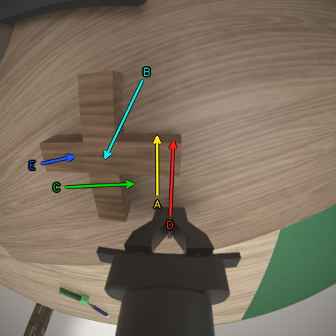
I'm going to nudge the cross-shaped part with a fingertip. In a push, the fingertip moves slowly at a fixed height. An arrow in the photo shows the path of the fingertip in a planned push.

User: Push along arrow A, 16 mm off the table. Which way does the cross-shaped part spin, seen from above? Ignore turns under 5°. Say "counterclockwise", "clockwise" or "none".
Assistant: counterclockwise
